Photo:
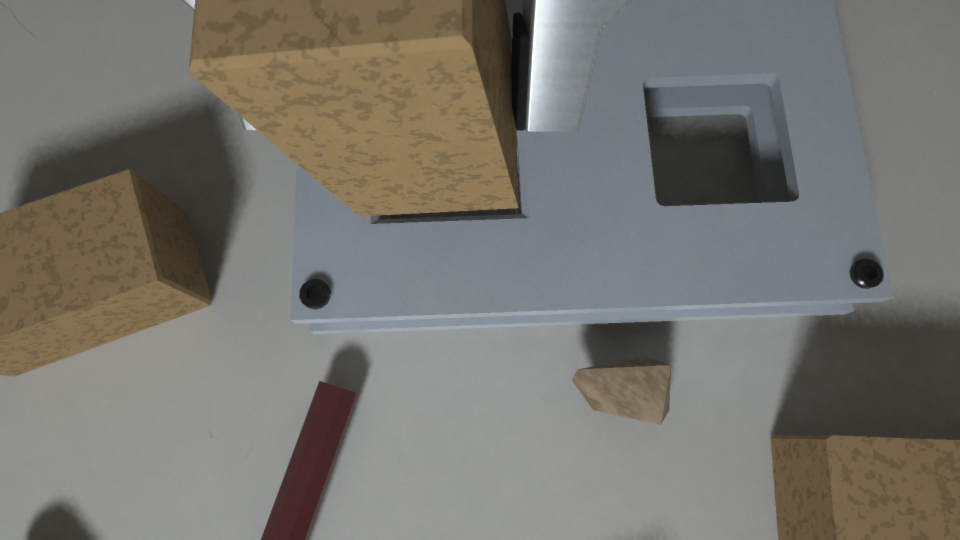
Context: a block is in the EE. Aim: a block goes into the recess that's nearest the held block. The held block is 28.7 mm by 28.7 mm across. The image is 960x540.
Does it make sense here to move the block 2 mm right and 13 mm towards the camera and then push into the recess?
No. That move goes the wrong way. Swing the block's back end 8.1° right, pivoting on its tip. Shift the block 2 mm right and 13 mm away from the camera. Then slide it straight in.
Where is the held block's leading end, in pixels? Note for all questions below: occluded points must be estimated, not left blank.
(438, 137)
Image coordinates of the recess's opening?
(448, 147)
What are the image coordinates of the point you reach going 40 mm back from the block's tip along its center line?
(371, 8)
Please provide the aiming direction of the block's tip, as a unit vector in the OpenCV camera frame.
[0.14, 0.20, 0.97]
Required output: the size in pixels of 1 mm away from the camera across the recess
3.9
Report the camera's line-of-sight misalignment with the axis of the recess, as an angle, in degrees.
25.4°
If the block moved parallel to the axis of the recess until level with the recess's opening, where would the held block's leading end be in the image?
(448, 199)
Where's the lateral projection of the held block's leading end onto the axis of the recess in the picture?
(438, 74)
